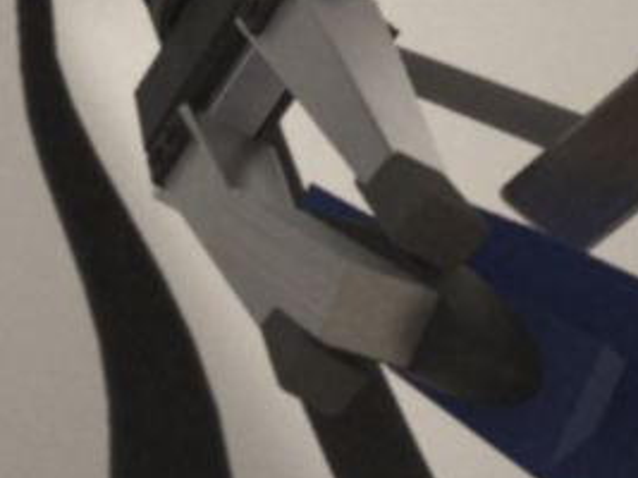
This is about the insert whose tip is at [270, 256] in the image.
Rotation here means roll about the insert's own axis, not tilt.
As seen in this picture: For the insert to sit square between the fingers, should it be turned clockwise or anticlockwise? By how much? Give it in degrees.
Clockwise, 15°
